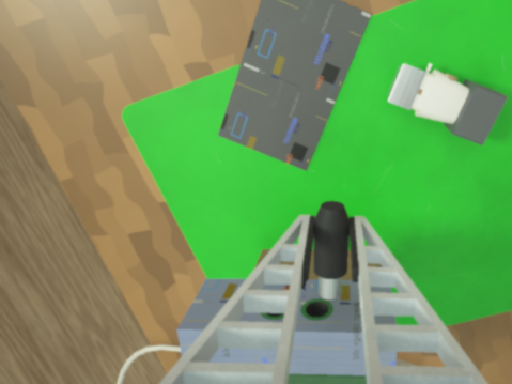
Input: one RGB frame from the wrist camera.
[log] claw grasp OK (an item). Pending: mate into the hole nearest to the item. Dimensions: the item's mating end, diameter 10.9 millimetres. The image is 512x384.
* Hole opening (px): [317, 309]
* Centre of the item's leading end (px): [329, 295]
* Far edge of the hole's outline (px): [317, 301]
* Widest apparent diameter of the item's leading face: 16 px
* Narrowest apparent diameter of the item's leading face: 10 px
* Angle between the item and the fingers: 90 degrees
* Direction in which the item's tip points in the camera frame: [-0.04, 0.95, 0.32]
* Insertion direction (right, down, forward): [0.01, 0.94, 0.34]
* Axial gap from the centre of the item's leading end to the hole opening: 10.1 mm
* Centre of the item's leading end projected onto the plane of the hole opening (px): [330, 312]
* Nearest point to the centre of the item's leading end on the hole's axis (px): [316, 292]
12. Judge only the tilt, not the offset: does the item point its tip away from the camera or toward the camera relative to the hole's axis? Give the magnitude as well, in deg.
1 degree toward
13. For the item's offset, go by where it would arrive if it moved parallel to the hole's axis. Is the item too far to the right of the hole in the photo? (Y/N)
Y
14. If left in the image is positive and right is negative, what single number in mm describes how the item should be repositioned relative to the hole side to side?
+6.1 mm
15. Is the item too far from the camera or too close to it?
Too close to the camera, by 2.9 mm.
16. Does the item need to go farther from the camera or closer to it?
Farther from the camera, by 2.9 mm.
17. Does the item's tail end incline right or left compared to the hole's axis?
Right
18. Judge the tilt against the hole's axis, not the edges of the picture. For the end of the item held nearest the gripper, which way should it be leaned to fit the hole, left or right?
left
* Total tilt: 3 degrees
